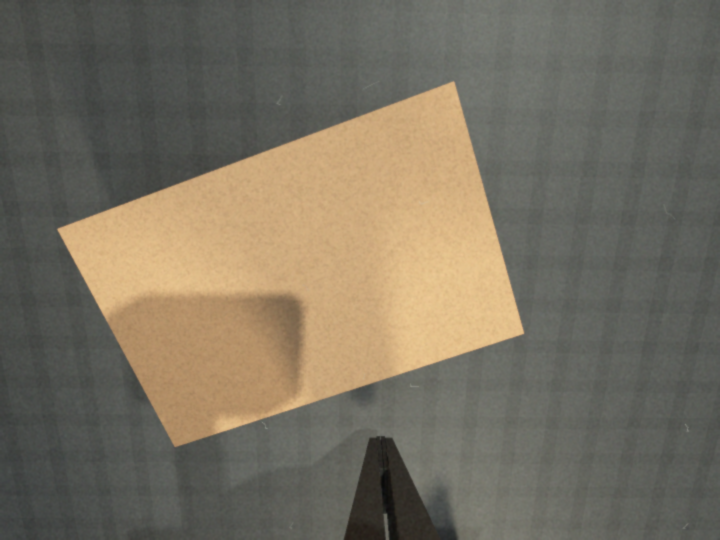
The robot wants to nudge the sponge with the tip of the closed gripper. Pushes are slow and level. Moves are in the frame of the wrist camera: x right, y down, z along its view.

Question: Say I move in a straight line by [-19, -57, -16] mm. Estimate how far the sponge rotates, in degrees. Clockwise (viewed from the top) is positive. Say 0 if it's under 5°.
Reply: 0

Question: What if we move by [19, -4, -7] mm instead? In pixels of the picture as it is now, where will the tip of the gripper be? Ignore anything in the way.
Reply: [439, 453]
